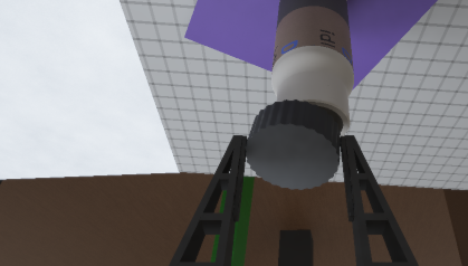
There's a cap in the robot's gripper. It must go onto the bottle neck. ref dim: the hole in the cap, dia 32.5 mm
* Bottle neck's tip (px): (312, 125)
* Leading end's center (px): (296, 134)
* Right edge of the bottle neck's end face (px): (348, 126)
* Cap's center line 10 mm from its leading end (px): (292, 151)
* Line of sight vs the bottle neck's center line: 52.0°
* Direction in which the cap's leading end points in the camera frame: [0.13, -0.64, 0.76]
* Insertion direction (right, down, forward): [0.04, -0.77, 0.64]
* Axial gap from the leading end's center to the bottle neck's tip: 4 mm
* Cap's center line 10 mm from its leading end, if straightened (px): (295, 154)
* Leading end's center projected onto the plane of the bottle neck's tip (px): (296, 127)
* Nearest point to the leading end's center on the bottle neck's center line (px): (312, 133)

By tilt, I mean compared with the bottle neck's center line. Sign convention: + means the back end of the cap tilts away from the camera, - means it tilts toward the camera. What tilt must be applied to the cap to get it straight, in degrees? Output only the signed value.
+9.8

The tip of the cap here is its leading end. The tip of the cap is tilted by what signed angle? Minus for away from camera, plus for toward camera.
-9.8°

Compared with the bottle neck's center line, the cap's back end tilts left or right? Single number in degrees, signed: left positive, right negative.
5.6

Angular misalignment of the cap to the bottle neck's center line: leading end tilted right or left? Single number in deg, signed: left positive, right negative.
-5.6

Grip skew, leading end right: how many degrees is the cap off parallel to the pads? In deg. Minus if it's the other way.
7.7
